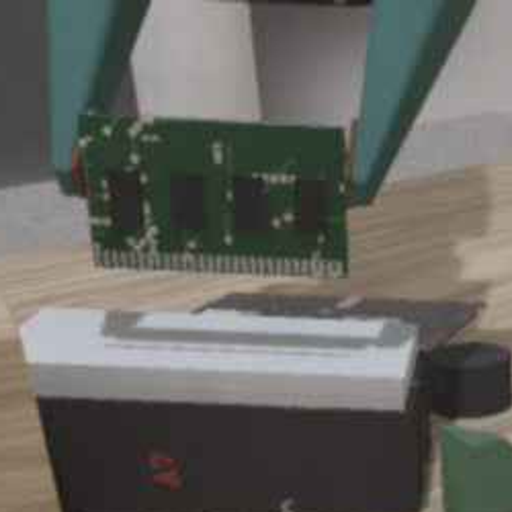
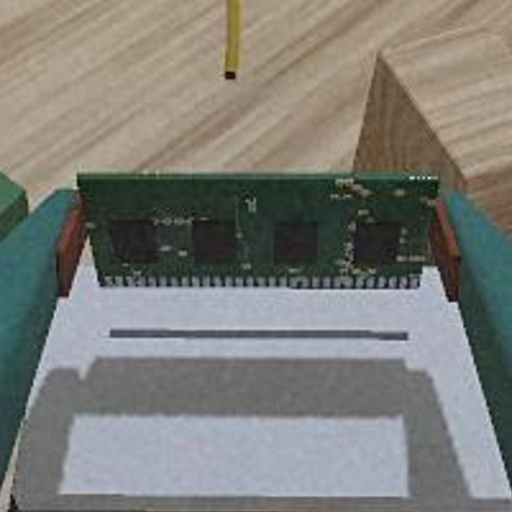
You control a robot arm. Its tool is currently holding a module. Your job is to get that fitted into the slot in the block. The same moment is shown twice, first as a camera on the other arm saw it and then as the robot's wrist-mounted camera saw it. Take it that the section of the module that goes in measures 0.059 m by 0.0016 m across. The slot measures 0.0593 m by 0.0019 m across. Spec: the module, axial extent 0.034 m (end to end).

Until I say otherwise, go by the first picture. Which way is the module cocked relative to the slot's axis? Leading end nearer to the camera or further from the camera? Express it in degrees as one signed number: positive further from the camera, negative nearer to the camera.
0
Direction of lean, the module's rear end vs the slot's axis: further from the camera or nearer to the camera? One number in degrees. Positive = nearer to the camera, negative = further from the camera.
0
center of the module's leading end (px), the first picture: [222, 272]
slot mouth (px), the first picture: [227, 350]
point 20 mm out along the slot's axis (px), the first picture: [222, 267]
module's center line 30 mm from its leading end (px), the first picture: [212, 137]
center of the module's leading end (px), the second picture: [258, 285]
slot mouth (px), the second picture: [258, 334]
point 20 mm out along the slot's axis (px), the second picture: [258, 281]
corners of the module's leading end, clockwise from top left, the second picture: [105, 280], [412, 282], [413, 289], [104, 288]
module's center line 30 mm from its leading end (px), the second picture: [257, 189]
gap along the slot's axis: 1.88 cm
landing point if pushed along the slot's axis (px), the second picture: [258, 334]
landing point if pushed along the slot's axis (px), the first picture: [227, 350]
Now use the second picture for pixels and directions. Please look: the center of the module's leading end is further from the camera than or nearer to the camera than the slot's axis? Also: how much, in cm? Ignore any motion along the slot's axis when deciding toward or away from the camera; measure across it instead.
0.00 cm
